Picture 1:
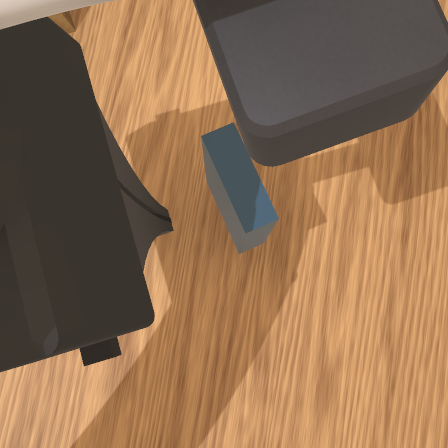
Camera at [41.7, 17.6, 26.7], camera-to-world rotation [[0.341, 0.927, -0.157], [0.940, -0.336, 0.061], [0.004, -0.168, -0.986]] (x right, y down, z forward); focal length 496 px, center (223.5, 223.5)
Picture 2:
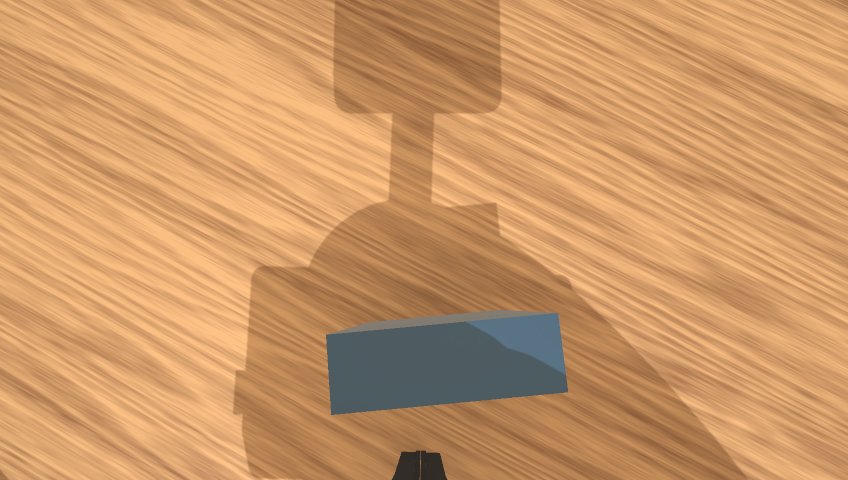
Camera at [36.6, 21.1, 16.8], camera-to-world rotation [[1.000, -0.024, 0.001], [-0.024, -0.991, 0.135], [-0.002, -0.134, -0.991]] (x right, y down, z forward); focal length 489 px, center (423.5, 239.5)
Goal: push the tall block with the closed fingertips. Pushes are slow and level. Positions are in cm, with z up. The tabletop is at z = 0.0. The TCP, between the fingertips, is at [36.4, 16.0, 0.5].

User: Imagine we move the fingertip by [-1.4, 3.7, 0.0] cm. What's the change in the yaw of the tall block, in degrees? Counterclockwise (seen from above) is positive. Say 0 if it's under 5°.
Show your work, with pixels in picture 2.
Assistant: The push goes from [420, 470] to [375, 350].
In picture 2, it goes mostly up.
The center of mass is at [440, 346]. Projected to the push's height, it's at [437, 338].
The push's line passes left of the center of mass.
Pushing up, left of the center of mass, turns it clockwise.
Answer: -26
